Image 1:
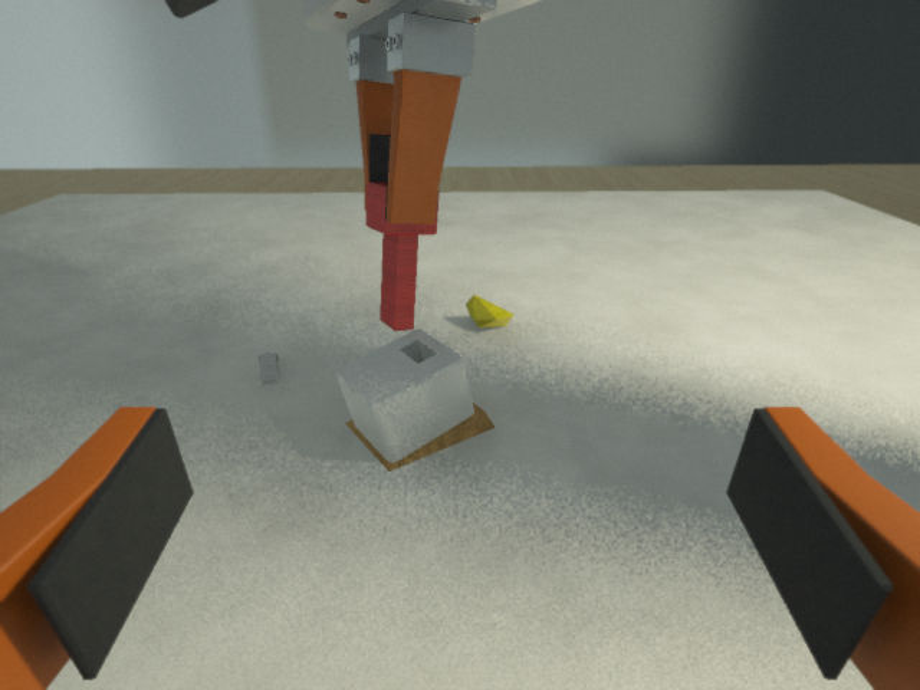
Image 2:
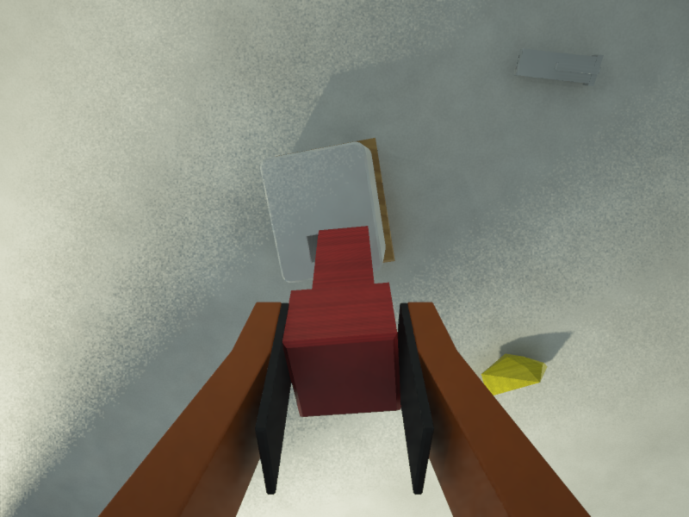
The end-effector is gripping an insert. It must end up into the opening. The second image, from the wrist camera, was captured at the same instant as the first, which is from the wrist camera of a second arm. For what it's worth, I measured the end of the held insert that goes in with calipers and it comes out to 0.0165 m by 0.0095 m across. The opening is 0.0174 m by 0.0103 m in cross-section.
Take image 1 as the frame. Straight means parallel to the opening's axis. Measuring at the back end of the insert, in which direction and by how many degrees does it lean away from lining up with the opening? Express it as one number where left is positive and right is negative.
-17°

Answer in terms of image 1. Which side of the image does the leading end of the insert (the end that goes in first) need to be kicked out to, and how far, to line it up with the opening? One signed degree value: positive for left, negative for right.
-17°

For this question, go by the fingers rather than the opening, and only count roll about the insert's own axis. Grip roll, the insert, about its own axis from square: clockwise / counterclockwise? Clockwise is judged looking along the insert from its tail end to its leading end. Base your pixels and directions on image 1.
counterclockwise

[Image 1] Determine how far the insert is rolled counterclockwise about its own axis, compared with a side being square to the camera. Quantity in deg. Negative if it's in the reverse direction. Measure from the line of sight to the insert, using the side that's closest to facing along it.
24

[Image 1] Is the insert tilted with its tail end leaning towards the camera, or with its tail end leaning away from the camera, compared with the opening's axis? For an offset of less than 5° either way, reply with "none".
away

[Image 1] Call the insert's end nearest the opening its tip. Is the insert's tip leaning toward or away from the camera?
It's leaning toward the camera.

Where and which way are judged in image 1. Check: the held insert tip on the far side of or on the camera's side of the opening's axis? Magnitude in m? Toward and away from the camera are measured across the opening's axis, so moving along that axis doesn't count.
far side, 0.0054 m

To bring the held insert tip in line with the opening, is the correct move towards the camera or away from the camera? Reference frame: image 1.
towards

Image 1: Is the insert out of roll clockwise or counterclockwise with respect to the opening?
clockwise
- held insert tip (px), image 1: [396, 325]
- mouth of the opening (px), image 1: [417, 351]
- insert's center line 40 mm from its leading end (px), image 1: [400, 237]
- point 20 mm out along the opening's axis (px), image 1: [408, 314]
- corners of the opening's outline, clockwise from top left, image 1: [399, 348], [417, 339], [437, 353], [418, 363]
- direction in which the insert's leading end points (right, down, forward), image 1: [-0.08, 0.94, 0.32]
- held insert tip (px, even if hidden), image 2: [344, 239]
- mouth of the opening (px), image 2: [331, 246]
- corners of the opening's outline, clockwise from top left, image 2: [306, 236], [351, 229], [356, 256], [311, 262]
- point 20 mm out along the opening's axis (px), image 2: [321, 257]
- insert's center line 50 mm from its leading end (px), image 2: [344, 342]
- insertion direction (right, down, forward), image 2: [0.13, -0.21, 0.97]
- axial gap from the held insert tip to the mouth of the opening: 0.0129 m
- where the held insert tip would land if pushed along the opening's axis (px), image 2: [349, 233]
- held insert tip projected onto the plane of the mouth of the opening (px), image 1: [403, 348]

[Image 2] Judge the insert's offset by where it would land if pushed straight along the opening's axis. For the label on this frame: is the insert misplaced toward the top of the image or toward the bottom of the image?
Top

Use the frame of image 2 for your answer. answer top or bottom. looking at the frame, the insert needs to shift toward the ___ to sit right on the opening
bottom

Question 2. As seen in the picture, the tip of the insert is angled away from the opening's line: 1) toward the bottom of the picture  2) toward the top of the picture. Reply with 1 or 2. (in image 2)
2
